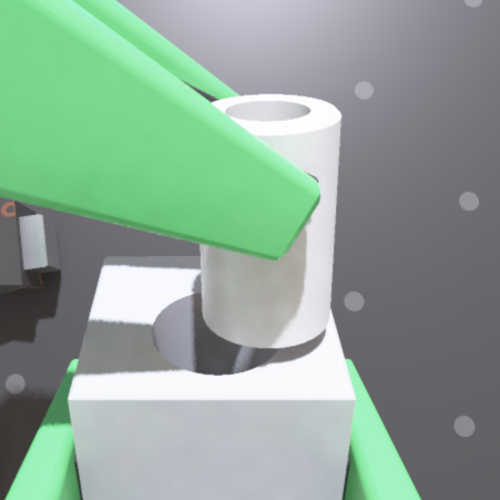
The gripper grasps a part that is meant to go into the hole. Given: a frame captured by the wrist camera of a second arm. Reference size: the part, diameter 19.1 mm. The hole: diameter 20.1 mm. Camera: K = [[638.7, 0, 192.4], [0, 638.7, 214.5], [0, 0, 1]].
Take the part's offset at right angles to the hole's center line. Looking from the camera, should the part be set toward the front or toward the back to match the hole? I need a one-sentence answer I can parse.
It should be set toward the front.
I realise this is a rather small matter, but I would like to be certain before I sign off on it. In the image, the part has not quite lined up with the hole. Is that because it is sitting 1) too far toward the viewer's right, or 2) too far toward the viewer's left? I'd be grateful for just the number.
1
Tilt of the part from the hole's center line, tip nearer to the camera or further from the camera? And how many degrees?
5.1 degrees nearer
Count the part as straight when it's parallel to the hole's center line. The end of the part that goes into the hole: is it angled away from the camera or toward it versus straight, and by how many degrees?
Toward the camera, 5.1°
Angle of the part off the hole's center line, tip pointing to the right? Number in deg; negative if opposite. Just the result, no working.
1.4
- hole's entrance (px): (217, 329)
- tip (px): (265, 311)
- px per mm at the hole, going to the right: 6.6
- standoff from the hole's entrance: 0.0026 m
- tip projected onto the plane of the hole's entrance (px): (264, 324)
